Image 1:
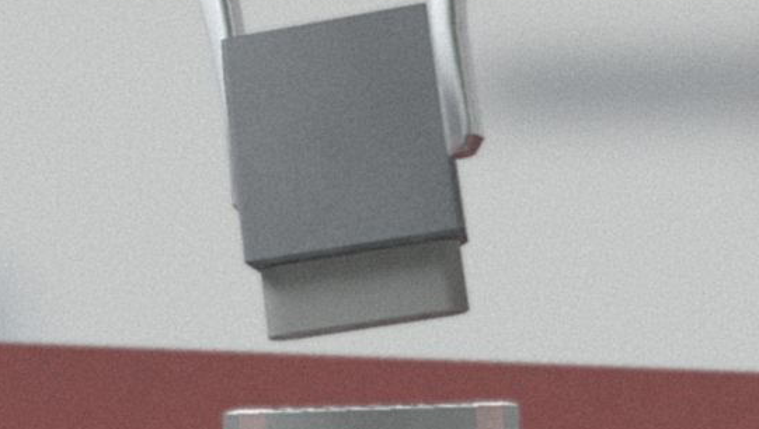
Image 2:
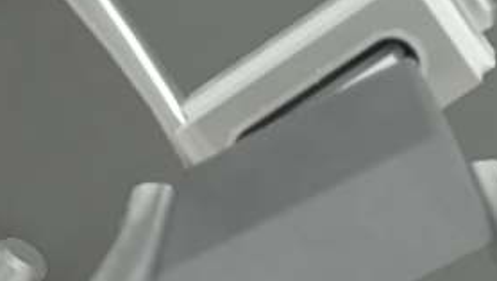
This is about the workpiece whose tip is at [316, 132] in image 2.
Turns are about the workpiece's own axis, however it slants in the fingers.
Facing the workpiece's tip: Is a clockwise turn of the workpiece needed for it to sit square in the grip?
No
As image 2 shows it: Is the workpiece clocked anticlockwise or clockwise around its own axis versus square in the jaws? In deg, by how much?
24° anticlockwise
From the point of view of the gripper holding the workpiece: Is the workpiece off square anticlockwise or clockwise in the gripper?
Anticlockwise
